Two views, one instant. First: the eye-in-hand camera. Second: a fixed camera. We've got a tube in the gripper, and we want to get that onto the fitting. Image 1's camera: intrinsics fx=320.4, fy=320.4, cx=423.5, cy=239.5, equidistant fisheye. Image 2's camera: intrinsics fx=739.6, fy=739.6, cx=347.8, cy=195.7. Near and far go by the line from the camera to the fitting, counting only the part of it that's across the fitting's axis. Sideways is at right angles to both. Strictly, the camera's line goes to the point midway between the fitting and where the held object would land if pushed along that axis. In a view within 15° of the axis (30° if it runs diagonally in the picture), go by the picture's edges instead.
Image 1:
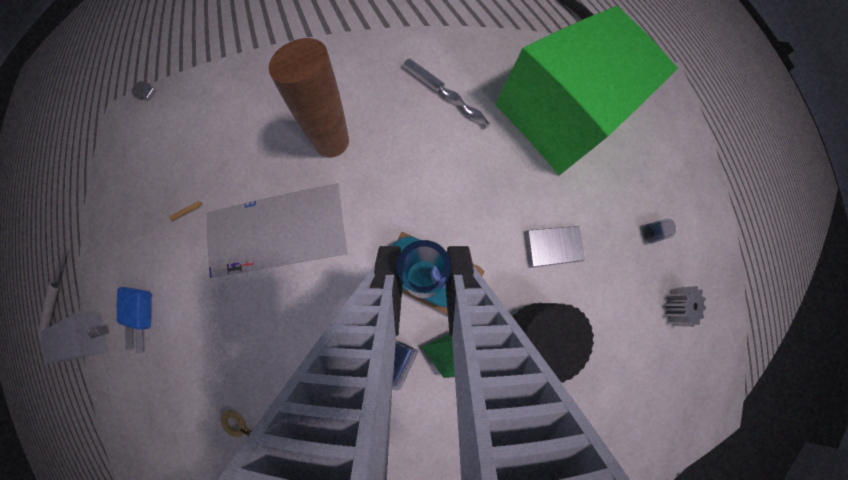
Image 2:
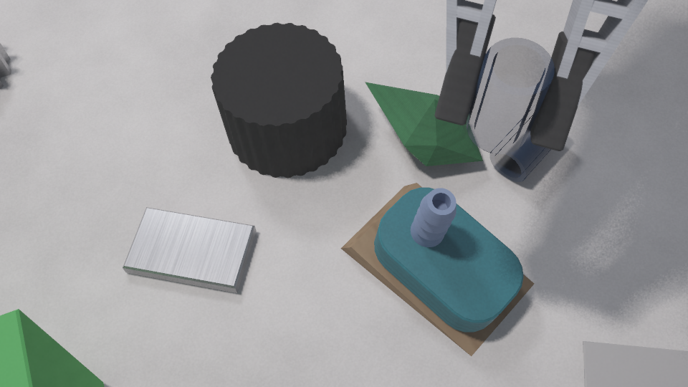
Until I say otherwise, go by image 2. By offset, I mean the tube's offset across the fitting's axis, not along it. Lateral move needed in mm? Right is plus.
-4.3 mm
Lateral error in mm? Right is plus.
4.3 mm
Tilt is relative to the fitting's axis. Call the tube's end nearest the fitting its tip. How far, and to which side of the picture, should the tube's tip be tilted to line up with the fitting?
5° to the left
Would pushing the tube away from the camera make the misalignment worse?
Yes
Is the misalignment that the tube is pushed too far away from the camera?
Yes
